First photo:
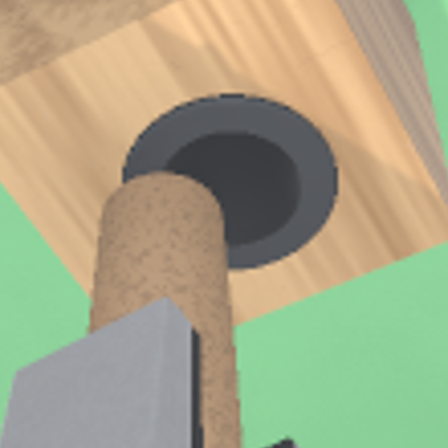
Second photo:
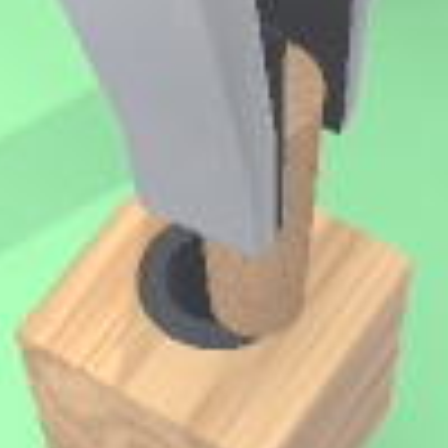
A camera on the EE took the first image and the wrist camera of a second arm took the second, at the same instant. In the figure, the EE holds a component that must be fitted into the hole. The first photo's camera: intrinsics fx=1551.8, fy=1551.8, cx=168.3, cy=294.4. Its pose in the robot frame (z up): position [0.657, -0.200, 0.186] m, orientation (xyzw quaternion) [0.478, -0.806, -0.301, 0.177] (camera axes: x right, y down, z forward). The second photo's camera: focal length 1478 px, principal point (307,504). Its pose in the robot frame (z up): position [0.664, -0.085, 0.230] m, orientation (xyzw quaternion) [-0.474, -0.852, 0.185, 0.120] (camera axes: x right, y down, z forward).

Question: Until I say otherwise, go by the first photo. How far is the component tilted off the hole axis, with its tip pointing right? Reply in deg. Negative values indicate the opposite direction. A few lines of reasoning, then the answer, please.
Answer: Tip at (161,222)
10 mm back along its center line: (161,280)
If it were straight, that would be at (161,280)
The difference has a component of 0.0 px left
At about 9.45 px/mm, that's 0.0 / 9.45 = 0.0 mm
Its tail end leans asin(0.0 / 10) = 0° that way
Answer: 0
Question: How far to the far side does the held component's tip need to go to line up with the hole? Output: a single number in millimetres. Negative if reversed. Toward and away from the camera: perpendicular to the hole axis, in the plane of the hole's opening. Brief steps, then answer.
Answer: The first photo: tip at (161,222), hole at (230,190)
The second photo: tip at (257,297), hole at (218,276)
Let g be the gap along the axis, d the offset away from the first photo's camera, and s the offset to the right in the first photo
s ≈ -7.6 mm
In the first photo it looks 3.1 mm out along the axis: 0.6 g + 0.8 d + 0.03 s = 3.1
In the second photo it looks 5.4 mm across the axis (right is positive): 0.89 d - 0.46 s = 5.4
Solving: g = 2.7 mm, d = 2.1 mm
Answer: -2.1
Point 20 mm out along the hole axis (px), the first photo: (235,309)
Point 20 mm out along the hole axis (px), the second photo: (214,191)
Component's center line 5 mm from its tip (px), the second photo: (257,277)
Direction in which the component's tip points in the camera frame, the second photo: [-0.03, 0.43, 0.90]
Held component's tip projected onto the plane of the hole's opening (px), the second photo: (257,307)
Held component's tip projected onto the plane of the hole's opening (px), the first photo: (161,207)
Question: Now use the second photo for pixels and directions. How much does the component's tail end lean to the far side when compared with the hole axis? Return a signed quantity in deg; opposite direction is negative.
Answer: 0
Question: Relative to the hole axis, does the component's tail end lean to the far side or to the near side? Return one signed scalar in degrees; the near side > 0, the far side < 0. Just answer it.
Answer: 0
